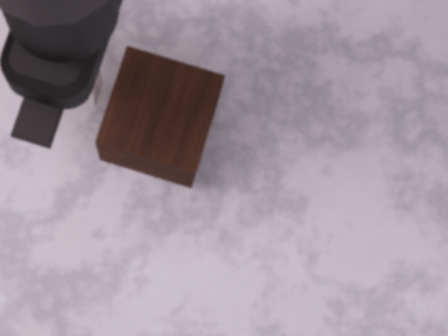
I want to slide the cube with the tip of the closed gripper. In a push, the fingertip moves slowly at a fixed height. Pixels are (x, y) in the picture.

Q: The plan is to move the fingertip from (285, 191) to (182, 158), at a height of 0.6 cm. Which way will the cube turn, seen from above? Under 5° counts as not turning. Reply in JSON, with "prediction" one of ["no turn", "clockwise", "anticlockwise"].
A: {"prediction": "clockwise"}
